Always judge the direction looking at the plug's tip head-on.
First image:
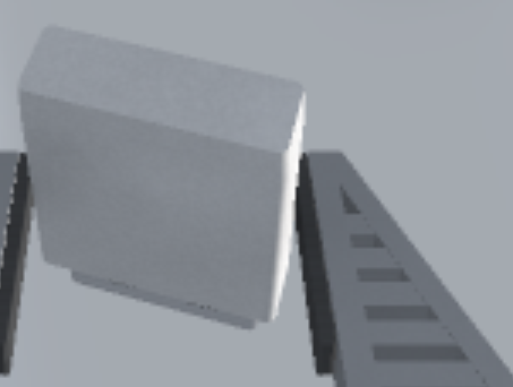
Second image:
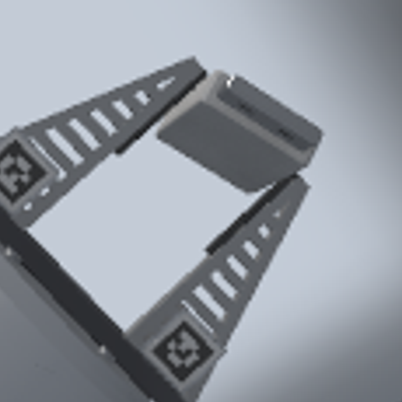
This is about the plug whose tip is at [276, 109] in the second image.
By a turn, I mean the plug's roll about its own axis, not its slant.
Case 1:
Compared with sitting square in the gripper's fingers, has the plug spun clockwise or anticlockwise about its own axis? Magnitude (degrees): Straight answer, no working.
16.6 deg anticlockwise

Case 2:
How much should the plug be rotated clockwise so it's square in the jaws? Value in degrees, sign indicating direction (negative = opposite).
+16.6
